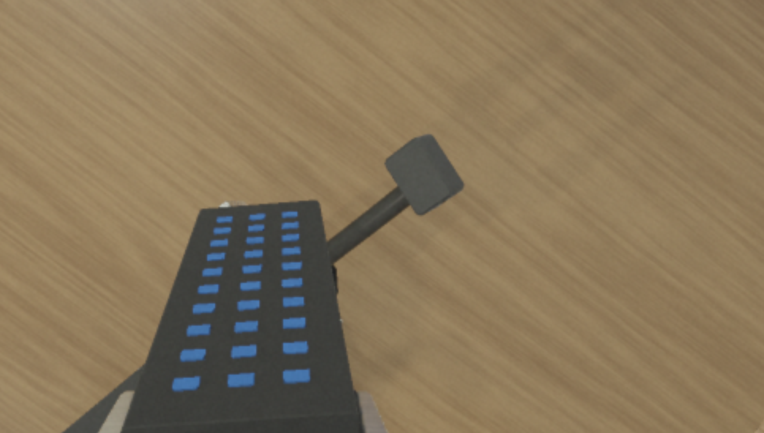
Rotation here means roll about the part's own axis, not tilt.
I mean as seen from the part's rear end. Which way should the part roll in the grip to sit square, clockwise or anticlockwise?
clockwise
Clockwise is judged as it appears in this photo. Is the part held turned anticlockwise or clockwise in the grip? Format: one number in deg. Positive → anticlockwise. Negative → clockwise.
+4.6
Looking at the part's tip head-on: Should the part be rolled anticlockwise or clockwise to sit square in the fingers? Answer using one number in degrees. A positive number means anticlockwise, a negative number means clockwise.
+4.6
